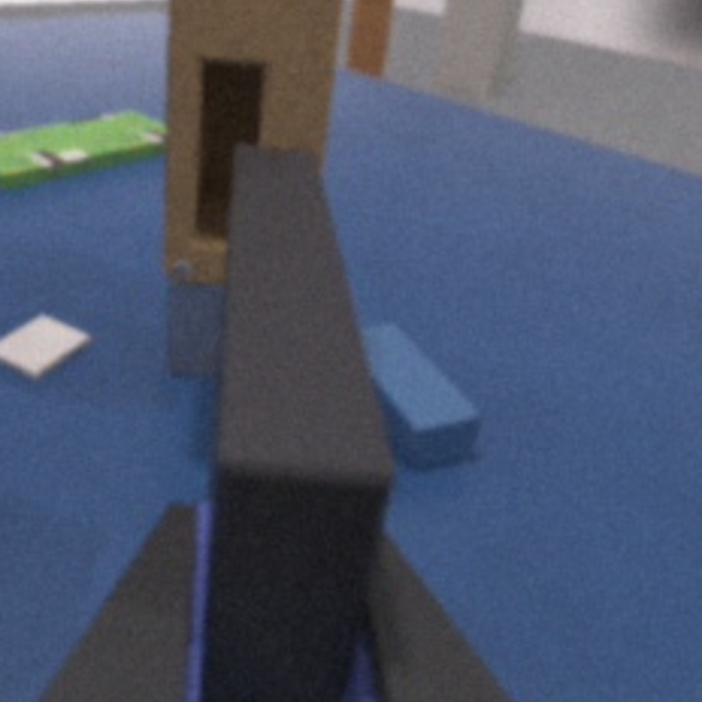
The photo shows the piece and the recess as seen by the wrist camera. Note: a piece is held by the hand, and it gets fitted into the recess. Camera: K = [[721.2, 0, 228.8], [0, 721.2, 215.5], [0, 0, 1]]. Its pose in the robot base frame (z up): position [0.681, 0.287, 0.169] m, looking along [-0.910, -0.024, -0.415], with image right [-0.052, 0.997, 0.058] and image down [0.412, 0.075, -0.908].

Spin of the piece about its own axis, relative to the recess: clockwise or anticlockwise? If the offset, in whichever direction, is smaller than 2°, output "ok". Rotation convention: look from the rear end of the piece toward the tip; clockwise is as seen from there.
ok
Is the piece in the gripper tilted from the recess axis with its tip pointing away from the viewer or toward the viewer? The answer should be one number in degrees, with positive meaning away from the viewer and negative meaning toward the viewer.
0
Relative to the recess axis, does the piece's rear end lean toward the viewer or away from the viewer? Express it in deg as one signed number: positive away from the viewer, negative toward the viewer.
0
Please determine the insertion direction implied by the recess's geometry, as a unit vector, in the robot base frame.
[-1.00, -0.03, 0.00]
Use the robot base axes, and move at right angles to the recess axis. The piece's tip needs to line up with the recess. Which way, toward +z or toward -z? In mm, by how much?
2.6 mm +z
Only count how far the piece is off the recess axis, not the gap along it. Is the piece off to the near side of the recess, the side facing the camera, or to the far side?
far
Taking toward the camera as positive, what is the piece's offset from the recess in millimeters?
-3.0 mm
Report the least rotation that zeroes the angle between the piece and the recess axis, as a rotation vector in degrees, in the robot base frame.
[0, 0, 0]
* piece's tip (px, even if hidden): (262, 261)
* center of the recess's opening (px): (227, 160)
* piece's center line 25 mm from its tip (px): (264, 336)
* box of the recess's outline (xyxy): [194, 63, 265, 247]
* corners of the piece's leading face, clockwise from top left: (239, 146), (310, 152), (282, 361), (220, 356)
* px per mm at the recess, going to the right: 4.1
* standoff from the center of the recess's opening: 46.9 mm
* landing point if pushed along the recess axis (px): (259, 172)
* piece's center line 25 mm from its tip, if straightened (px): (264, 336)
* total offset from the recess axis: 8.3 mm
